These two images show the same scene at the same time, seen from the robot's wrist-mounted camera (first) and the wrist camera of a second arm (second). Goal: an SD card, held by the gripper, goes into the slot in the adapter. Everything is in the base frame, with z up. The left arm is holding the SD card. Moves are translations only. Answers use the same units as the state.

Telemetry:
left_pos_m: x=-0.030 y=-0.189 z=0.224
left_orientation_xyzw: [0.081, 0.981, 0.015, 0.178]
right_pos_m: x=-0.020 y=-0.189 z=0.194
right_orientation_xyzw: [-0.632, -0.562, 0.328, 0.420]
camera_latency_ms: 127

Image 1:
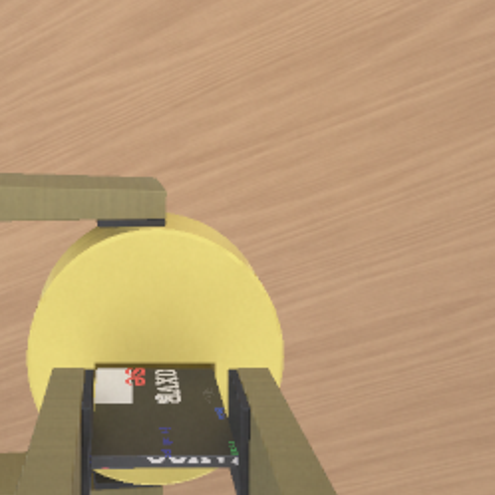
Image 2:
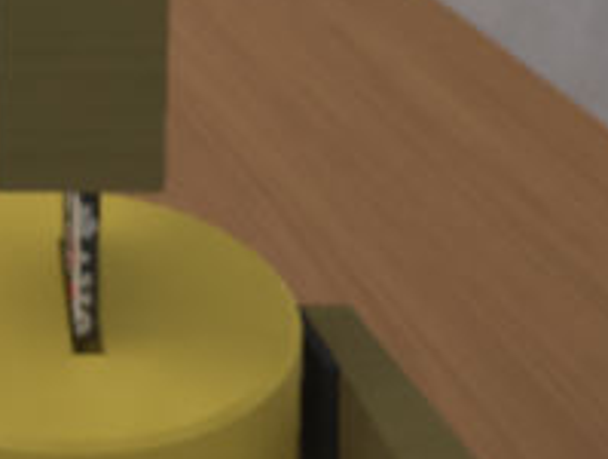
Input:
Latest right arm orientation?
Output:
[-0.632, -0.562, 0.328, 0.420]
